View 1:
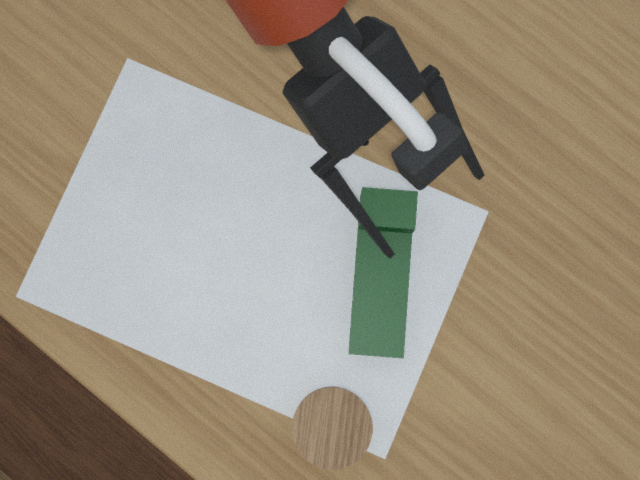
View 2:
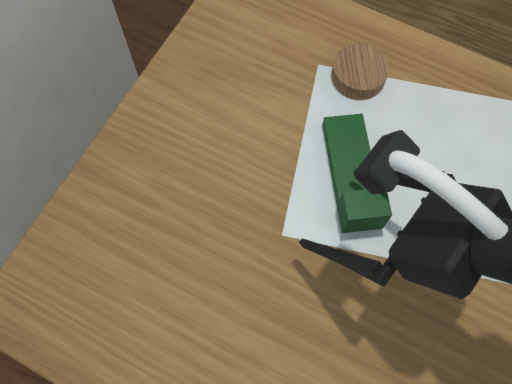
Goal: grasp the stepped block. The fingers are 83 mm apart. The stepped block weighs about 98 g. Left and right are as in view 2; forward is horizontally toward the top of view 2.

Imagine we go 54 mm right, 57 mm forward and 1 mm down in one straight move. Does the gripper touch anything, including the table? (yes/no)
yes
